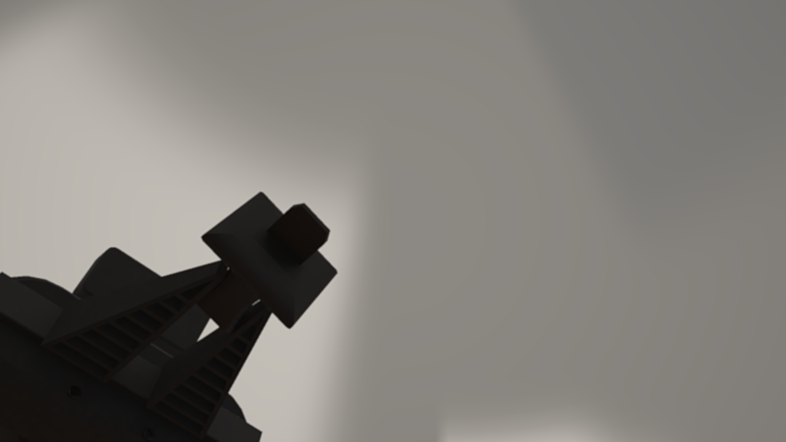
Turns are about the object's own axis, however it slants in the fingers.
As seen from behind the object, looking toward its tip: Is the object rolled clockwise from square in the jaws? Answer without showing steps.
no
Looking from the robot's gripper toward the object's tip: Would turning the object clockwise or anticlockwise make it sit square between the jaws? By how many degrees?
clockwise, 19 degrees
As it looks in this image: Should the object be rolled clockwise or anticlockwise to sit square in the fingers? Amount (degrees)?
anticlockwise, 19 degrees
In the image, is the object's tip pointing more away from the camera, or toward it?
toward
